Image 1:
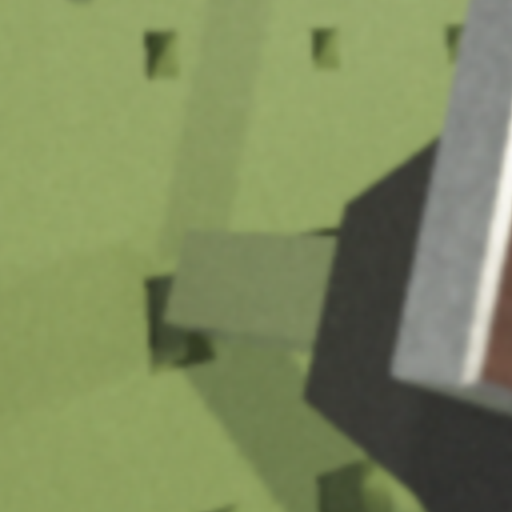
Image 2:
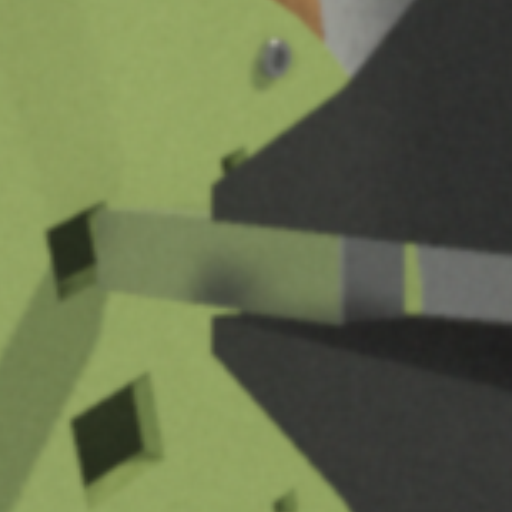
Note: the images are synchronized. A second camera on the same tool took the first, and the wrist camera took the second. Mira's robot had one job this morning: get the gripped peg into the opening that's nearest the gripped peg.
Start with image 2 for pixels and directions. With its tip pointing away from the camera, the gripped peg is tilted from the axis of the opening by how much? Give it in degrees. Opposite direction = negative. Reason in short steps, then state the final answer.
If it were straight, the gripped peg would be seen about 45° from end-on
It's seen about 39° from end-on
Its tail end leans 45 - 39 = 6° toward the camera, so its tip points away from the camera
Final answer: +6

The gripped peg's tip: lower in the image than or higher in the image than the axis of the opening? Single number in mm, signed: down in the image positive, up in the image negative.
-2.3

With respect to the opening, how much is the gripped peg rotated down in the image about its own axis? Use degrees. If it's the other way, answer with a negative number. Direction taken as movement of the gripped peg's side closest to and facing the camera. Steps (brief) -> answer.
Across its tip, its midline runs from (126, 286) to (126, 208)
Matched to the opening, that would run from (137, 283) to (115, 211)
So it's rolled about 21° up in the image
Final answer: -21

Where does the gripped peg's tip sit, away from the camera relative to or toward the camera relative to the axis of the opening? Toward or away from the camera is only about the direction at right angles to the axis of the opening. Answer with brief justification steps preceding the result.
Image 2: tip at (126, 247), opening at (82, 250)
Image 1: tip at (209, 287), opening at (180, 320)
Let g be the gap along the axis, d the offset away from image 2's camera, and s the offset downward in image 2
s ≈ -2.3 mm
In image 2 it looks 5.3 mm out along the axis: 0.68 g + 0.73 d + 0.01 s = 5.3
In image 1 it looks -3.8 mm across the axis (down is positive): -0.88 d + 0.47 s = -3.8
Solving: g = 4.5 mm, d = 3.1 mm
Final answer: Away

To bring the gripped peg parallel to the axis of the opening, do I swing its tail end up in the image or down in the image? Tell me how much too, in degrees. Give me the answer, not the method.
Down, 8°

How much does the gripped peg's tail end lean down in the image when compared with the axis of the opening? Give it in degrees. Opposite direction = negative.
-8
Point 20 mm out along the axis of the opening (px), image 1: (322, 327)
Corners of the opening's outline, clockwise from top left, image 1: (144, 278), (209, 266), (215, 360), (150, 375)
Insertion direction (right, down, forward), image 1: [-0.73, 0.03, 0.69]
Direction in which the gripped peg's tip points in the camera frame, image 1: [-0.59, 0.01, 0.80]
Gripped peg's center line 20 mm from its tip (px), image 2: (229, 258)
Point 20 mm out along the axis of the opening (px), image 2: (187, 288)
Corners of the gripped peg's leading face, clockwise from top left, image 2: (95, 209), (157, 207), (156, 284), (94, 289)
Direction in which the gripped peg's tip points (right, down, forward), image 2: [-0.59, 0.01, 0.80]
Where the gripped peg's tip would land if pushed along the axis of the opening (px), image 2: (103, 239)
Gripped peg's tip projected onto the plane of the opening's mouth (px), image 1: (178, 286)
